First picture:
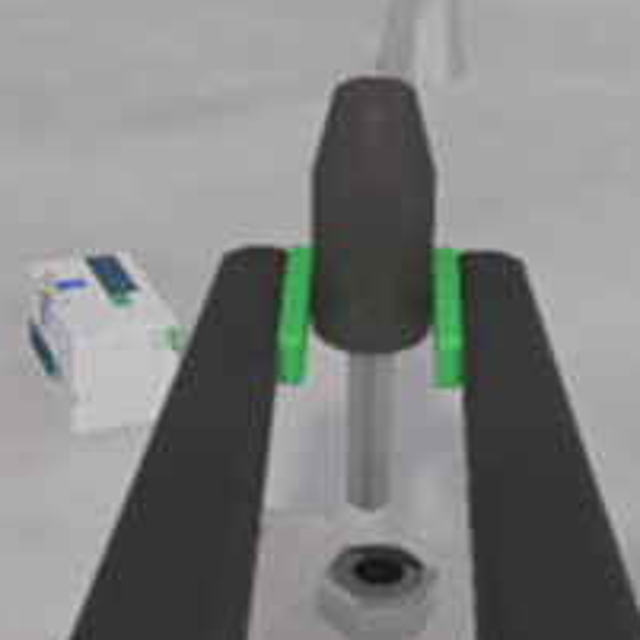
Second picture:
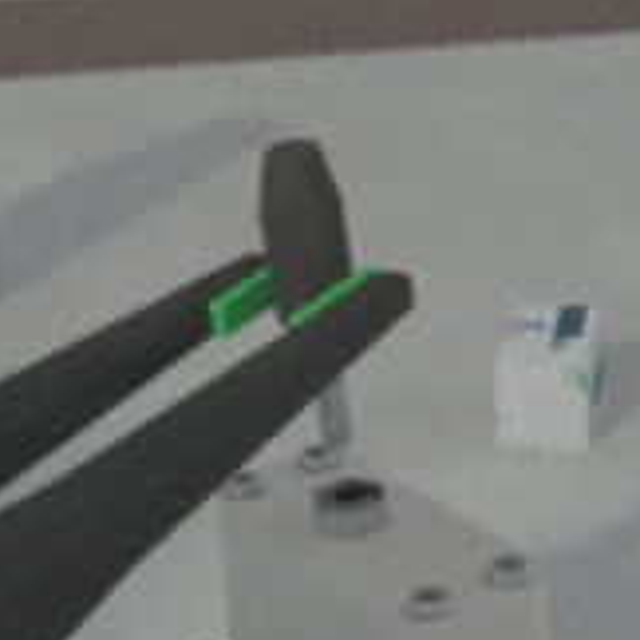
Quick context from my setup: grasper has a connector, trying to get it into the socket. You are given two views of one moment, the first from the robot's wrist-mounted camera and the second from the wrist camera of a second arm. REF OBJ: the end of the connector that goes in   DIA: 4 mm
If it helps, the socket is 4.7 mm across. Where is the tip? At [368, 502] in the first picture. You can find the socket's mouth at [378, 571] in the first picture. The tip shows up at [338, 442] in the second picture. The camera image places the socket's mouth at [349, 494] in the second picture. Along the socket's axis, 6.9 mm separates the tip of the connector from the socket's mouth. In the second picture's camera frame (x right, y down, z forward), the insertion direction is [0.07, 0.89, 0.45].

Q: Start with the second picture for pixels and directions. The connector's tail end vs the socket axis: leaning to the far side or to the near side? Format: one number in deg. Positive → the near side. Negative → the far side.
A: +2.0
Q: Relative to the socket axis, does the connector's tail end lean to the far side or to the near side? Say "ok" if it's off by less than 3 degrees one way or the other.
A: ok
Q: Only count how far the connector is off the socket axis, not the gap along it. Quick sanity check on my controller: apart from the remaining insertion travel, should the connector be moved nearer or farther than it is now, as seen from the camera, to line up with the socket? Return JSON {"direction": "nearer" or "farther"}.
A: {"direction": "nearer"}
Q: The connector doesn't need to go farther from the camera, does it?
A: No, it doesn't.
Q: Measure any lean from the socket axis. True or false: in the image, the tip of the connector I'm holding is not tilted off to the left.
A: True
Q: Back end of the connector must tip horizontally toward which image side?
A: Right
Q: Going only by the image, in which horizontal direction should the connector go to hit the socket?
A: Rightward
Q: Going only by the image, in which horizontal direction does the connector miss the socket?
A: Leftward
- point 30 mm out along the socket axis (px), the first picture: [396, 263]
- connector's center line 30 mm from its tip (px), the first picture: [373, 194]
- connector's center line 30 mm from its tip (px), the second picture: [302, 220]
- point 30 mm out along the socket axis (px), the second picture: [331, 272]
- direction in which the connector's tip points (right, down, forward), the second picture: [0.14, 0.87, 0.48]
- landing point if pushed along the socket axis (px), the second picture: [342, 492]
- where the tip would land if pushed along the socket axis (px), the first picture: [364, 569]
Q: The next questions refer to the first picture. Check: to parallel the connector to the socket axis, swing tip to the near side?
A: yes
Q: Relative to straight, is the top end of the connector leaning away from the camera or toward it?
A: It leans 4.0 degrees toward the camera.
